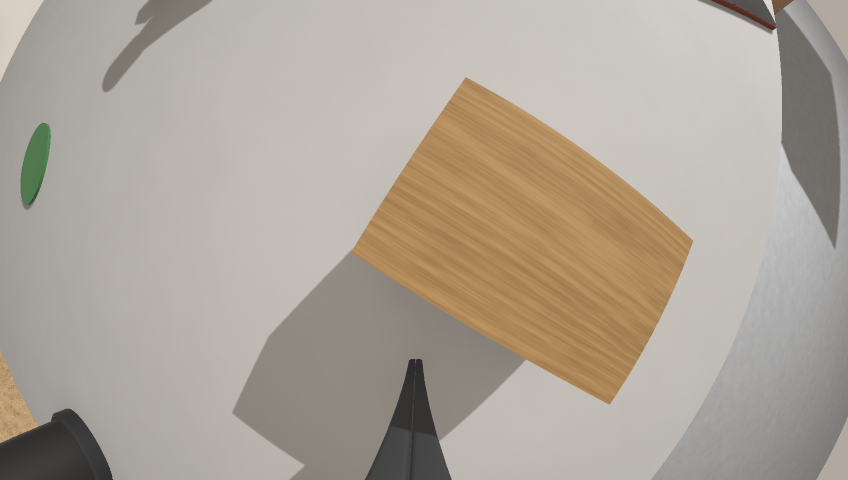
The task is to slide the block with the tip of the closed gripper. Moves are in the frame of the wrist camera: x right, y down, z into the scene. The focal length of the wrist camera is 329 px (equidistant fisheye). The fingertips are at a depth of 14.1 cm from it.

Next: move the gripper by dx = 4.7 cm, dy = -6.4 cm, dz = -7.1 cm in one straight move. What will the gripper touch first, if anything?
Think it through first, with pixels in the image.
Path of the gripper's tip: [415, 363] to [604, 206]
Height above the table: 0.4 cm to 7.7 cm
After 4.5 cm, a finger hits the block at [478, 317].
Answer: The block

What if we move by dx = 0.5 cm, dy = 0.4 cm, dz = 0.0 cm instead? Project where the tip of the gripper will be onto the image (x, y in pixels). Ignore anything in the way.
[427, 372]
